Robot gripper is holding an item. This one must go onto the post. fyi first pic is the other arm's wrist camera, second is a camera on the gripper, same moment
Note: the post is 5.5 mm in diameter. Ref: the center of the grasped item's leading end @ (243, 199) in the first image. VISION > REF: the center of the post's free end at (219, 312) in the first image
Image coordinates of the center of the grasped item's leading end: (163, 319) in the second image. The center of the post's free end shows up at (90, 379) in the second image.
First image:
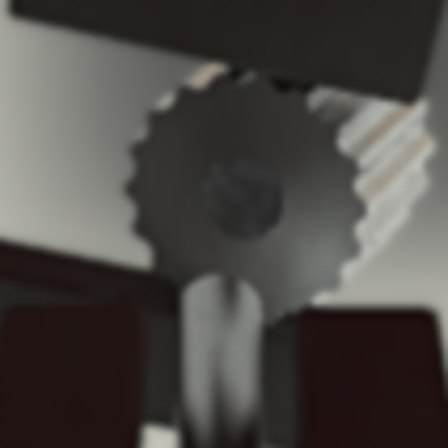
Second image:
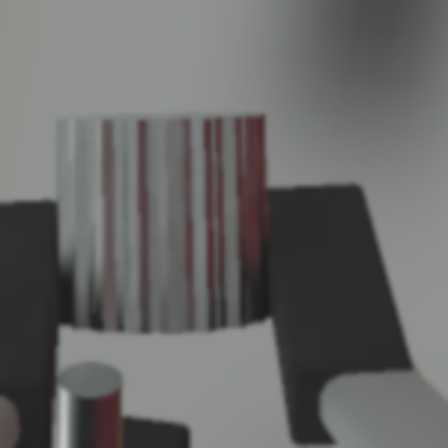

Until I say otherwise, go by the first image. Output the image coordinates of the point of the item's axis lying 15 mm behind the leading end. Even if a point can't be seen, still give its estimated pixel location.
(312, 141)
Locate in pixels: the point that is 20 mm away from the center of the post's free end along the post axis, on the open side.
(219, 189)
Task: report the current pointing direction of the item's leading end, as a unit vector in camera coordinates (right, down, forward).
[-0.35, 0.12, -0.93]
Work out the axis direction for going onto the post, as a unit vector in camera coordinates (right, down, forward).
[0.00, 0.24, -0.97]
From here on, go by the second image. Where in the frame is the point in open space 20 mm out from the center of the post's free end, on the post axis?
(93, 153)
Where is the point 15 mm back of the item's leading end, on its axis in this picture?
(160, 134)
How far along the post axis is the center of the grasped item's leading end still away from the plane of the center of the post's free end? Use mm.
5.3 mm
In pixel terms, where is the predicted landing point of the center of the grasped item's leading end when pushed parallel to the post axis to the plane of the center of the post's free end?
(162, 377)
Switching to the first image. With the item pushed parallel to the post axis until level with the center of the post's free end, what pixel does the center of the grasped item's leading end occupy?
(244, 232)
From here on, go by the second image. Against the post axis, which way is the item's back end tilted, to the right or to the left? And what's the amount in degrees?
Left, 2°
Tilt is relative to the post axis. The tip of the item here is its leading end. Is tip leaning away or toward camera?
toward
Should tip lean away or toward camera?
away
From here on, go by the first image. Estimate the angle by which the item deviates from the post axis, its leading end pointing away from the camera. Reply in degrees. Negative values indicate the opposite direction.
-7
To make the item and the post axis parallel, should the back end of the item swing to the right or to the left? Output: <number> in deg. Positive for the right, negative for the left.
-20
